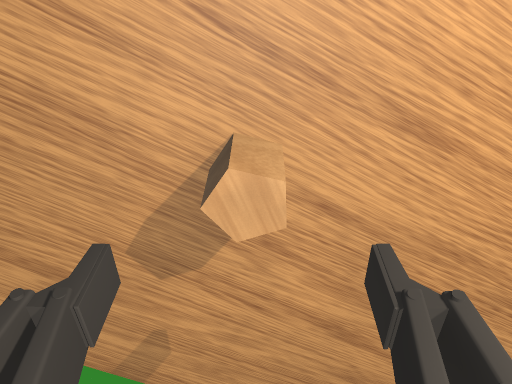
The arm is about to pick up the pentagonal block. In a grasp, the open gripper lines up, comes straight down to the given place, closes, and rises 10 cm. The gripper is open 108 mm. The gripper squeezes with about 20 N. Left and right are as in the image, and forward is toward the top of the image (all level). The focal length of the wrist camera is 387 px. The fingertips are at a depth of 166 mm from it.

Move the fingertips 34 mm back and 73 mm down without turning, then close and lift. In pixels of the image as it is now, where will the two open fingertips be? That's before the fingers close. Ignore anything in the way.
(163, 222) and (332, 222)

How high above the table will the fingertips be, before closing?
16 mm

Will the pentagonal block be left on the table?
Yes.
